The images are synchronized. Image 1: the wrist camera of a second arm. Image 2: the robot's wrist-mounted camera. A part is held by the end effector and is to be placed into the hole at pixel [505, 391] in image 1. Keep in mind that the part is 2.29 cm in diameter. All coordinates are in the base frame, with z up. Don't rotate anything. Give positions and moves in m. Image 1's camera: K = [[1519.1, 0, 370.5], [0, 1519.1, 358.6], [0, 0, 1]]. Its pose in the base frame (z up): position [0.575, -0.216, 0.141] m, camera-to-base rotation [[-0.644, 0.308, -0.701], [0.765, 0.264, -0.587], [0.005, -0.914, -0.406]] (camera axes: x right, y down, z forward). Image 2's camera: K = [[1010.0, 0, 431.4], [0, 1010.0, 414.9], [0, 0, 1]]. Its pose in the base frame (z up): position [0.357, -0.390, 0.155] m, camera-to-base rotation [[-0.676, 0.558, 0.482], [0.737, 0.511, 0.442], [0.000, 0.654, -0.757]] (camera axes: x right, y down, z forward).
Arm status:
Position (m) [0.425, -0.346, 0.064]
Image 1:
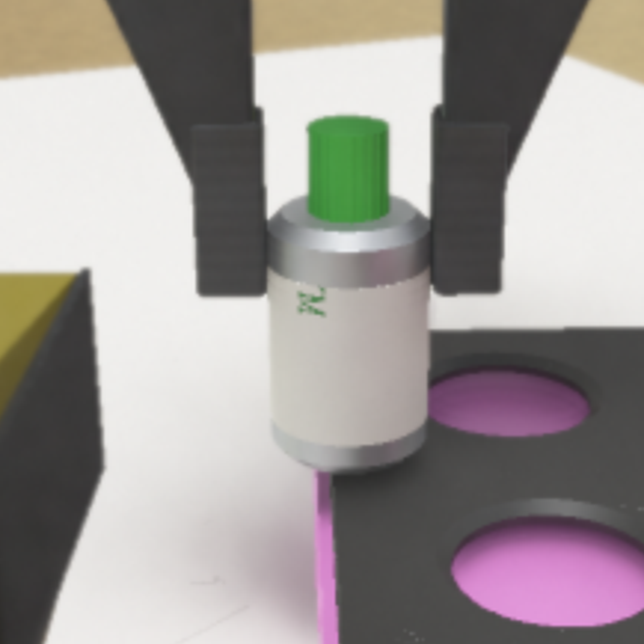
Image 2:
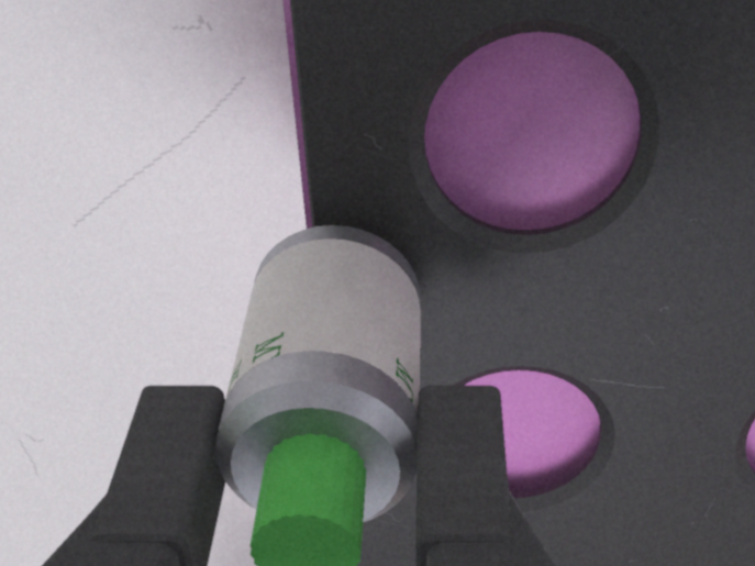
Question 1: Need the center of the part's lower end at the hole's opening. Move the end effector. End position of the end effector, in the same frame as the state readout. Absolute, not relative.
[0.392, -0.341, 0.062]

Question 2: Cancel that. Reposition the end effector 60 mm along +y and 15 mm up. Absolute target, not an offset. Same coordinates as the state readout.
[0.425, -0.286, 0.079]
